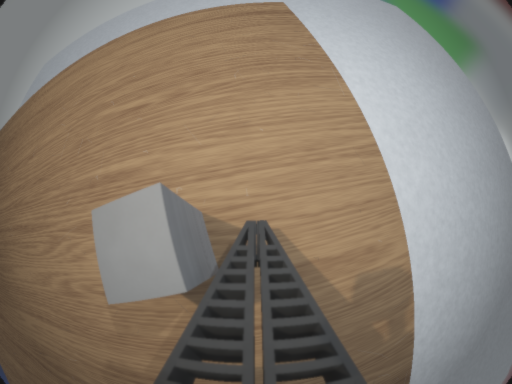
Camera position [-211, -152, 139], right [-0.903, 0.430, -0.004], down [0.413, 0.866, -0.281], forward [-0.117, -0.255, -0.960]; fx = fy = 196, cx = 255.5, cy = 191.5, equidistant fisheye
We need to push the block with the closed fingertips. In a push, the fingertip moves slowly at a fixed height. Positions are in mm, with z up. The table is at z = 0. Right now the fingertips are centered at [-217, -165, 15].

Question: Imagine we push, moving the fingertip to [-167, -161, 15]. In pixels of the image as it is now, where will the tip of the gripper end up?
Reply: [189, 262]

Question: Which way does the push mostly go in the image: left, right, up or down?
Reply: left

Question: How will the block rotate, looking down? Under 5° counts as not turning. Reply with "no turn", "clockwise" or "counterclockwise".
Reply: clockwise
